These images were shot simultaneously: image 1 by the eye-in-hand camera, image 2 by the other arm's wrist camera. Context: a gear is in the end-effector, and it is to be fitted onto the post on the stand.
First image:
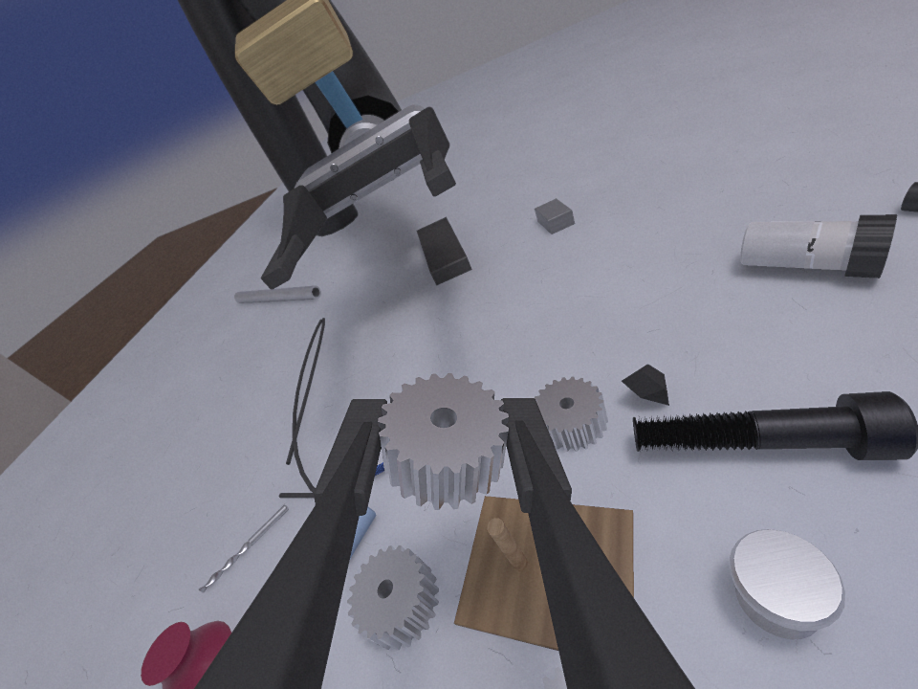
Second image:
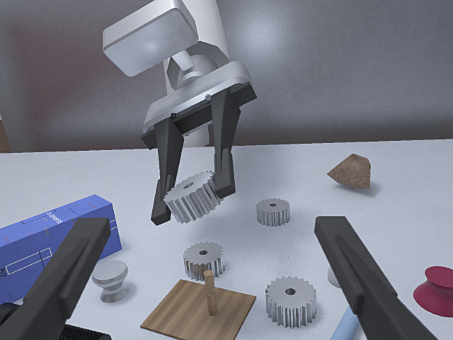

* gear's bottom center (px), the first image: (443, 454)
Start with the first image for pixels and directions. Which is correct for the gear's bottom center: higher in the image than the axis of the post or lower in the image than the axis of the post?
lower
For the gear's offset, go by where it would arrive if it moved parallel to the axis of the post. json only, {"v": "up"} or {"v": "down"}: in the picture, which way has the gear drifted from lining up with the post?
{"v": "down"}
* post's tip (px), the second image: (208, 272)
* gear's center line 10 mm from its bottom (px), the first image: (443, 432)
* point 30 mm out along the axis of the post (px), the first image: (467, 485)
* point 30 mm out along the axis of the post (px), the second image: (203, 234)
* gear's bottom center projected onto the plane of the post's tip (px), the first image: (494, 528)
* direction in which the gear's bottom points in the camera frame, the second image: [0.45, 0.84, 0.29]
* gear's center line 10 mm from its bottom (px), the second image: (193, 193)
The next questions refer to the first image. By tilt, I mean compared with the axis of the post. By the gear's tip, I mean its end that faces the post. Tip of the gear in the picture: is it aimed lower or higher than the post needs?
lower
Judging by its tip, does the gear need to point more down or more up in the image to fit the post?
up
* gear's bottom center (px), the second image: (200, 206)
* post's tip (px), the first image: (495, 526)
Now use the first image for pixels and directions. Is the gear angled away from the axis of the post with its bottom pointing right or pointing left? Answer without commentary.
left
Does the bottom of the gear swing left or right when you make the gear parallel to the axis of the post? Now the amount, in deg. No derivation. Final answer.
22 degrees right
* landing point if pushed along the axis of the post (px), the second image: (208, 272)
